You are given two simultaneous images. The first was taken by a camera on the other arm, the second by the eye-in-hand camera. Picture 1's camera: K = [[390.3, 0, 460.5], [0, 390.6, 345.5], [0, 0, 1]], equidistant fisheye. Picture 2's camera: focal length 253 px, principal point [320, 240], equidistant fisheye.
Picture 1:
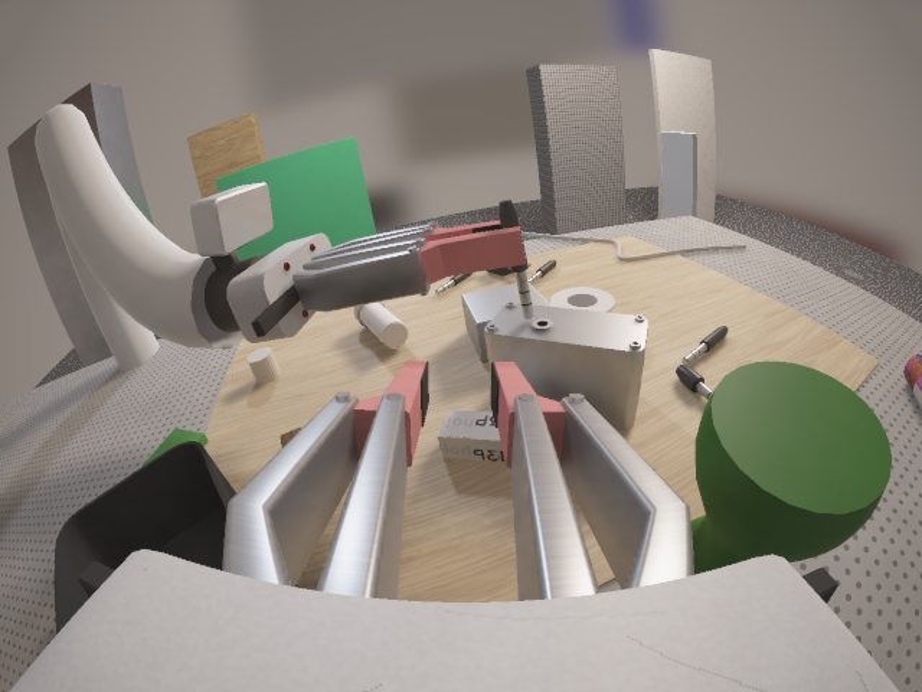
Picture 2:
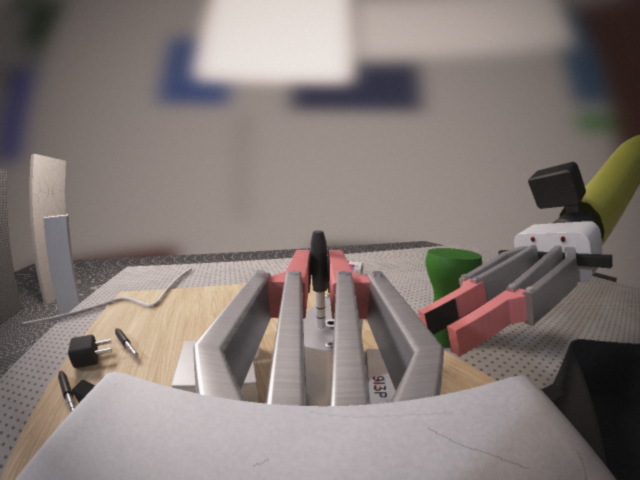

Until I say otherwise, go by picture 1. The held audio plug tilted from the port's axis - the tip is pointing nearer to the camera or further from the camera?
nearer

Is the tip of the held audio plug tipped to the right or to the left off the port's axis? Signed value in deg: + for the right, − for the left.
5.9

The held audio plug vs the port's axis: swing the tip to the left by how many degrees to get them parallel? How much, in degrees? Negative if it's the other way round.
5.9

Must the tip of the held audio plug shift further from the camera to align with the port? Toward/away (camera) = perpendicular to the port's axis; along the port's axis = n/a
no

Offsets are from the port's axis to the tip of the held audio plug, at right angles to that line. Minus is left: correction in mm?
7 mm

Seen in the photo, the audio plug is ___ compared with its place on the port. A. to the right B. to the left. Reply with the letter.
B
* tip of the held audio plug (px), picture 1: [529, 317]
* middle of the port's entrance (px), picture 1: [542, 323]
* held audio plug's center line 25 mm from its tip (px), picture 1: [521, 277]
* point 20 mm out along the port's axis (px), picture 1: [540, 290]
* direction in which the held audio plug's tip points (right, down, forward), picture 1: [0.24, 0.86, 0.46]
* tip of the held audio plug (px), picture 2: [321, 327]
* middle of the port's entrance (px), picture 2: [331, 322]
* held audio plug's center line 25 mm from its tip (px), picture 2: [320, 295]
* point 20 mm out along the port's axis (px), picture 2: [332, 297]
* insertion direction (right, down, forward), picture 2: [-0.01, 0.99, 0.16]
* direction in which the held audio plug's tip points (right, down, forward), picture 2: [0.03, 0.97, 0.26]
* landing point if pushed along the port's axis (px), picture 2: [321, 327]
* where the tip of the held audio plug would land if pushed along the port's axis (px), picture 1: [529, 318]

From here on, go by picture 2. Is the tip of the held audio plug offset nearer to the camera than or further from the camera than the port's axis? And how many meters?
nearer, 0.007 m

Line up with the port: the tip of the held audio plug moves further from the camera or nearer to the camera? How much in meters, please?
further, 0.007 m
